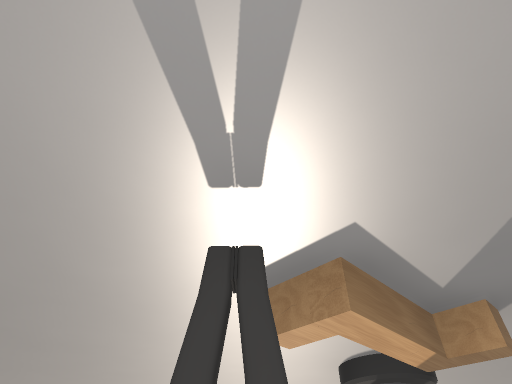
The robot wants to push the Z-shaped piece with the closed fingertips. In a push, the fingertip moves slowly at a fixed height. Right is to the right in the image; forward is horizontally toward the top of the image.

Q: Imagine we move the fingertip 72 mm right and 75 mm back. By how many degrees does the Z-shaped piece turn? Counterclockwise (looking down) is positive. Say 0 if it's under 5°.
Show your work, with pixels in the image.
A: The push goes from (236, 254) to (367, 322).
In the image, it goes mostly right.
The center of mass is at (390, 323). Projected to the push's height, it's at (393, 334).
The push's line passes through the center of mass.
Pushing right, through the center of mass, slides it with almost no turn.
Answer: 0
